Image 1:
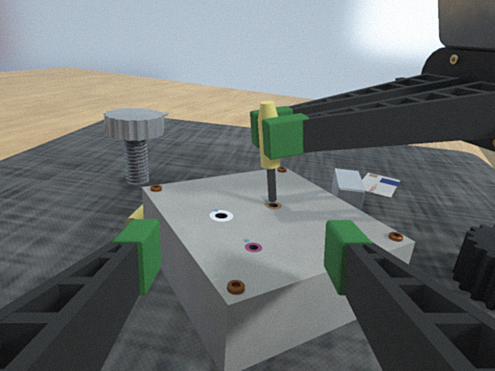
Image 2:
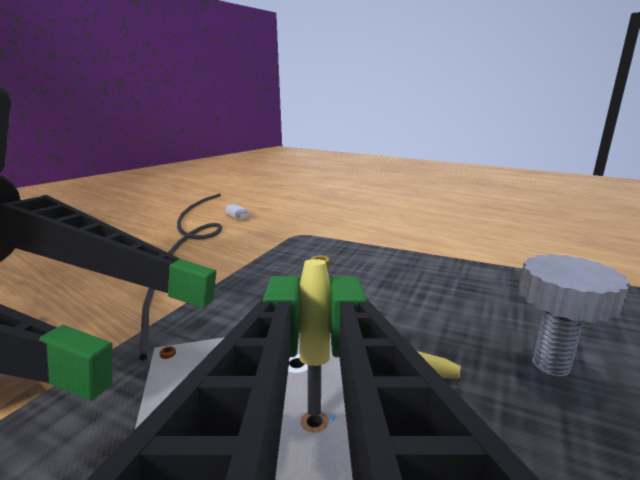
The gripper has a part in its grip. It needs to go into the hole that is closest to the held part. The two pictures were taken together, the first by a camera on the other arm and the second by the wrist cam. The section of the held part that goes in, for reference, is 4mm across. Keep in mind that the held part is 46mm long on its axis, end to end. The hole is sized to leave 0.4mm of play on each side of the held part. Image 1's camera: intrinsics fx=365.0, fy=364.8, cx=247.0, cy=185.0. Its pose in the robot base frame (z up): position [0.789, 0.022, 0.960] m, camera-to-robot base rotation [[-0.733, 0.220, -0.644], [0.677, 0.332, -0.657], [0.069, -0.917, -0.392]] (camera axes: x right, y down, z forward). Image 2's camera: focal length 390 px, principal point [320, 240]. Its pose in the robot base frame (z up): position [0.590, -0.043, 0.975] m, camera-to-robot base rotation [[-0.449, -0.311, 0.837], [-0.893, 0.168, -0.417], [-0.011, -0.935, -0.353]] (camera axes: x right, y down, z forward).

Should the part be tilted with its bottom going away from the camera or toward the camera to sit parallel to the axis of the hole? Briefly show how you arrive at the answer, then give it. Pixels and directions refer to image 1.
If it were straight, the part would be seen about 65° from end-on
It's seen about 63° from end-on
Its upper end leans 65 - 63 = 2° toward the camera, so its bottom points away from the camera
Answer: toward
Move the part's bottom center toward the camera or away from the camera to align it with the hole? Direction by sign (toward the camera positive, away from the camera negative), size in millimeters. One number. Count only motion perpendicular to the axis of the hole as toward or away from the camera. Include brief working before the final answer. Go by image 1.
Image 1: bottom at [272, 200], hole at [273, 205]
Image 2: bottom at [314, 413], hole at [314, 421]
Let g be the gap along the axis, d the offset away from image 1's camera, and s the offset to the right in image 1
s ≈ -0.5 mm
In image 1 it looks 2.0 mm out along the axis: 0.9 g + 0.44 d = 2.0
In image 2 it looks 0.0 mm across the axis (right is positive): 0.91 d - 0.41 s = 0.0
Solving: g = 2.3 mm, d = -0.2 mm
Answer: -0.2
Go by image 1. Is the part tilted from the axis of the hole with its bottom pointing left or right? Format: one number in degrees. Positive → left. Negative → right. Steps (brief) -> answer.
Bottom at [272, 200]
30 mm back along its center line: [269, 139]
If it were straight, that would be at [279, 139]
The difference has a component of 9.8 px left
At about 2.29 px/mm, that's 9.8 / 2.29 = 4.3 mm
Its upper end leans asin(4.3 / 30) = 8° that way, so its bottom points right
Answer: -8
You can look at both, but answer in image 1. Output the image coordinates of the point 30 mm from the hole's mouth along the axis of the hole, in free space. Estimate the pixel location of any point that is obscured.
[279, 144]
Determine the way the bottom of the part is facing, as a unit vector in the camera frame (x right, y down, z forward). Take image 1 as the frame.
[0.08, 0.91, 0.41]
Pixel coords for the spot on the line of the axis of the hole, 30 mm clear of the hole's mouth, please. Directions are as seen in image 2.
[312, 335]
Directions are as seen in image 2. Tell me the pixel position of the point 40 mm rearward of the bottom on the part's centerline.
[315, 284]
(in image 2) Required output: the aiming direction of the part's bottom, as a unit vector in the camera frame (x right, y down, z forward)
[-0.01, 0.98, 0.21]
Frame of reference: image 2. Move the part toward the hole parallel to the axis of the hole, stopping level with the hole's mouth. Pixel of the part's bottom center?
[314, 419]
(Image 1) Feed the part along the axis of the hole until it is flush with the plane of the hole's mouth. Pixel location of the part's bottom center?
[272, 205]
